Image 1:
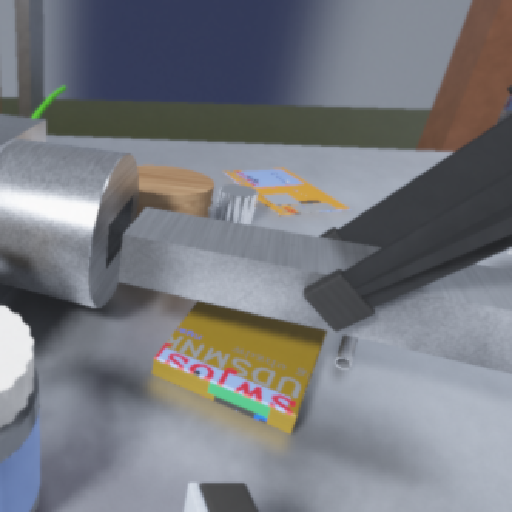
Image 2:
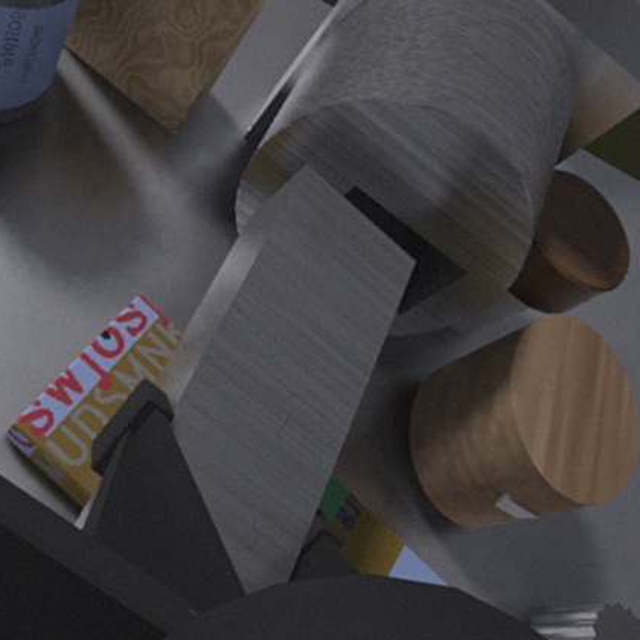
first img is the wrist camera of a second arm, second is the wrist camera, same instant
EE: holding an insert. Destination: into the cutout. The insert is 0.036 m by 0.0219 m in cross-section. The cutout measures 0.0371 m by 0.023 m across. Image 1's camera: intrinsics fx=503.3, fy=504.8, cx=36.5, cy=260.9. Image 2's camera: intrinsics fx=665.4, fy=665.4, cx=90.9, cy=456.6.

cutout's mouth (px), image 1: [120, 231]
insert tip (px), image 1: [132, 242]
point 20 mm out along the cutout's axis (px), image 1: [161, 239]
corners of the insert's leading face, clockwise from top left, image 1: [146, 207], [140, 249], [118, 281], [123, 234]
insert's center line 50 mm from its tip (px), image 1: [252, 266]
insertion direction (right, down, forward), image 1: [-0.90, -0.21, 0.38]
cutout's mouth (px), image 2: [380, 254]
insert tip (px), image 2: [330, 238]
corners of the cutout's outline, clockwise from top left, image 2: [299, 237], [355, 185], [468, 272], [401, 314]
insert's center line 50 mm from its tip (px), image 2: [257, 387]
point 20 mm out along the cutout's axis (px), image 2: [357, 307]
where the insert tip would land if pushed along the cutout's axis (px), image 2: [343, 210]
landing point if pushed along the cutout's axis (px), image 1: [109, 238]
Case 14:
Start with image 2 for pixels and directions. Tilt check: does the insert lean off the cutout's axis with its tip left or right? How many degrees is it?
0.0°
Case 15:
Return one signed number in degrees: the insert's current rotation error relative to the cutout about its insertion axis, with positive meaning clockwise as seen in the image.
4.4
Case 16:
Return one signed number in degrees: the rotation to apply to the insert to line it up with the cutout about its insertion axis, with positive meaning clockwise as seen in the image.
-4.4
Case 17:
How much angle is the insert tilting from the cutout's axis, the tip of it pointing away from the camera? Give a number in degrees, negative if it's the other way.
0.0
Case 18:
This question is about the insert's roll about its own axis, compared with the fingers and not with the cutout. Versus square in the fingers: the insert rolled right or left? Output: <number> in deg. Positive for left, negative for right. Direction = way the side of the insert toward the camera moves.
0.0
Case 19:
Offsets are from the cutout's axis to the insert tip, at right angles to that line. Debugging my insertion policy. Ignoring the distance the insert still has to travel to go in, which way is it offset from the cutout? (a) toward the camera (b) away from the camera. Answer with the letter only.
a
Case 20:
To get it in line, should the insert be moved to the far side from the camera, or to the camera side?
To the far side from the camera, 9.5 mm.
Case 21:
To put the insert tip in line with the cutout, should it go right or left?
right
